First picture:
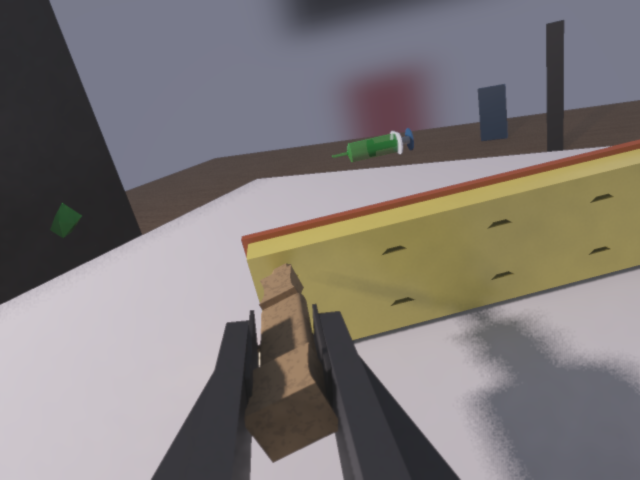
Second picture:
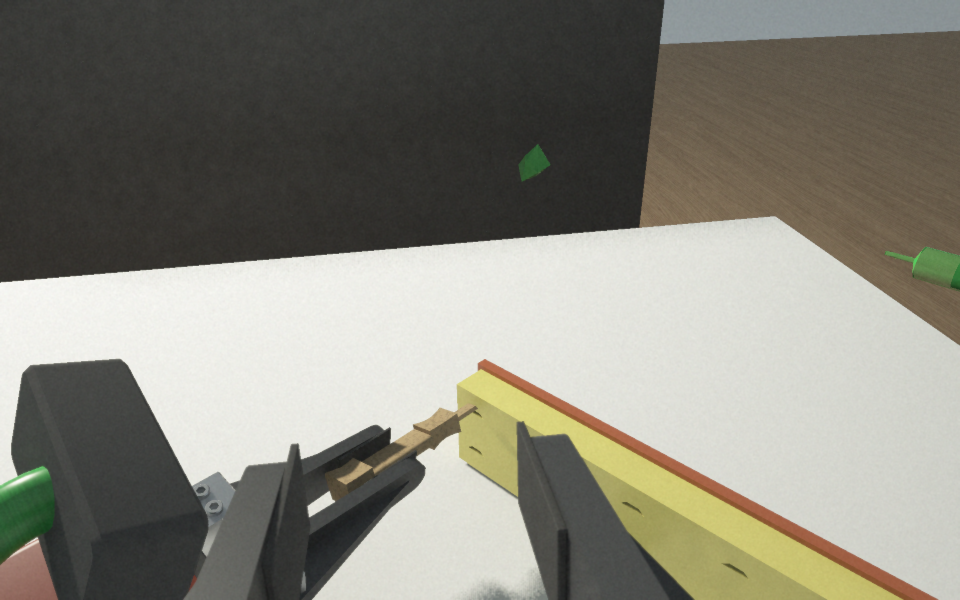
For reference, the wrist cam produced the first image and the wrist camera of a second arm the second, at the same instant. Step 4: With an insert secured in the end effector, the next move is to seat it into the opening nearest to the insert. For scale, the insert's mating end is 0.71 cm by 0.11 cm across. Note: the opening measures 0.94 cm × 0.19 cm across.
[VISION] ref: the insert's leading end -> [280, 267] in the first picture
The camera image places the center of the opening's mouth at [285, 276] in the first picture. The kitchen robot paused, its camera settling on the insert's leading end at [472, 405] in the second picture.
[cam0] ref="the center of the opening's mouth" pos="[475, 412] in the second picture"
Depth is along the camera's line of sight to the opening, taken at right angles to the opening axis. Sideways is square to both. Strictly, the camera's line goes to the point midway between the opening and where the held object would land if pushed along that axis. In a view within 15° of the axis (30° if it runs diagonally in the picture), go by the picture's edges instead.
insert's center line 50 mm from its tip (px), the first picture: [288, 366]
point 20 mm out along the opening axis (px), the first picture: [288, 306]
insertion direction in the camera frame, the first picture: [-0.13, -0.33, 0.94]
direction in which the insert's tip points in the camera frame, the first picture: [-0.13, -0.33, 0.94]
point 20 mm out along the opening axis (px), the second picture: [439, 436]
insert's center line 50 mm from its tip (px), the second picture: [373, 469]
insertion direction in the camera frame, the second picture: [0.69, -0.37, 0.62]
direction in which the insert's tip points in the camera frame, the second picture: [0.69, -0.37, 0.62]
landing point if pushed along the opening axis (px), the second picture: [474, 404]
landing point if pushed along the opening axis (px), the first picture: [280, 266]

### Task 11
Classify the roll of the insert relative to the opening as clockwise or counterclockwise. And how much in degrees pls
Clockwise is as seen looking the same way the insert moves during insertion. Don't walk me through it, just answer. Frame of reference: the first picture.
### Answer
counterclockwise, 14.0°

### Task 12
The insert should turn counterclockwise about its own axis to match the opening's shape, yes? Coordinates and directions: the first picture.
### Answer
no

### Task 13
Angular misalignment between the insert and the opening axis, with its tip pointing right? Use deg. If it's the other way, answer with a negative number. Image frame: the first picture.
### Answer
0.0

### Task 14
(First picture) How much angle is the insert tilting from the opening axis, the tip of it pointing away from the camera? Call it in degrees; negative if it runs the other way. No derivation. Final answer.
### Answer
0.0

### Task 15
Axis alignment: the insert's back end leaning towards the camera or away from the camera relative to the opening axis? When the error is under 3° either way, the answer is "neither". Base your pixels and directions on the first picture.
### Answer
neither

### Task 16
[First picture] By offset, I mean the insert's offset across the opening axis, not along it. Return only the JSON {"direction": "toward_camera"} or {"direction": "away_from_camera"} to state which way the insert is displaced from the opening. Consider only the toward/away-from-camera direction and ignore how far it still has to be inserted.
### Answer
{"direction": "toward_camera"}

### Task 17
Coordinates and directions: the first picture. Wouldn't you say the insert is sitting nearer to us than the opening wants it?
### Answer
Yes
